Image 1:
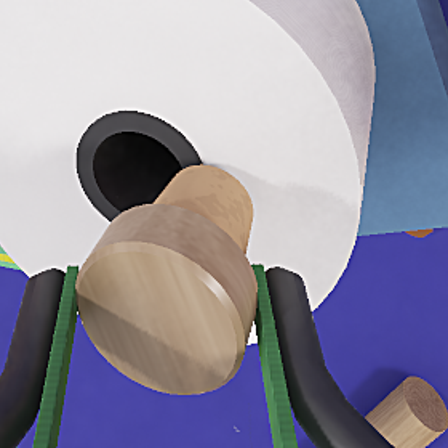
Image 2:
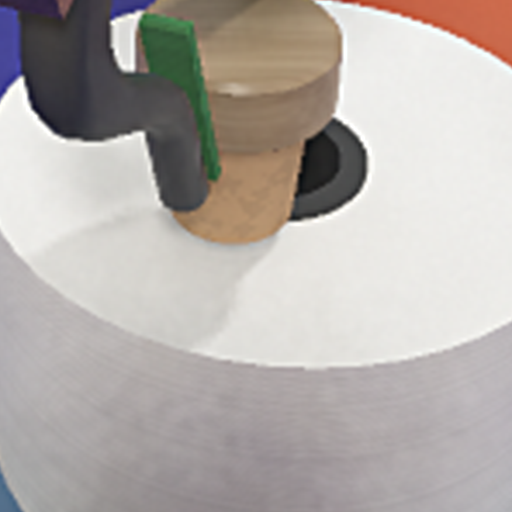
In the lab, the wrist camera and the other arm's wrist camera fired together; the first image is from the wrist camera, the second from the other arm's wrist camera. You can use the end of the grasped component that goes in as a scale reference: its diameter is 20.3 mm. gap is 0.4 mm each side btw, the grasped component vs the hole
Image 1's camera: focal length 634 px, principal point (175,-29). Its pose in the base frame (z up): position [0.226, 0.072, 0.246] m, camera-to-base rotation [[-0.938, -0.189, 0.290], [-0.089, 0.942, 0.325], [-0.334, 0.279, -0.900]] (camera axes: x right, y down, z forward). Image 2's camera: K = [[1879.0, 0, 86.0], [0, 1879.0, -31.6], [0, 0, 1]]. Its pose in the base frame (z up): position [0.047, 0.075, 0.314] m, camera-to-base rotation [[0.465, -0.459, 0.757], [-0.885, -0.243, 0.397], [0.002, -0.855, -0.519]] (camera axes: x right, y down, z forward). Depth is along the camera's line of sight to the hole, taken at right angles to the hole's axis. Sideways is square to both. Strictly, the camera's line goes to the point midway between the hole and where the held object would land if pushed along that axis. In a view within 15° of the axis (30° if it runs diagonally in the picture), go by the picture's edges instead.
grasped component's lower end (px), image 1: (210,204)
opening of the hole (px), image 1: (138,177)
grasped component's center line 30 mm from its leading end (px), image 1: (155,322)
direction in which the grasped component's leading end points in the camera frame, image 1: [0.33, -0.28, 0.90]
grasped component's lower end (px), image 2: (230,205)
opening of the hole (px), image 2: (271,155)
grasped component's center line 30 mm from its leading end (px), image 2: (239,32)
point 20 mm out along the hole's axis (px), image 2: (279,45)
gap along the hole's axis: 1.7 mm
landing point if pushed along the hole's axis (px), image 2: (229,214)
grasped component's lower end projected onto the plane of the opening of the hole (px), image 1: (212,199)

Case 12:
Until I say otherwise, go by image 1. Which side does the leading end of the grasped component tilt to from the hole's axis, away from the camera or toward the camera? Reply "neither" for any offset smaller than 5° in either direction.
neither
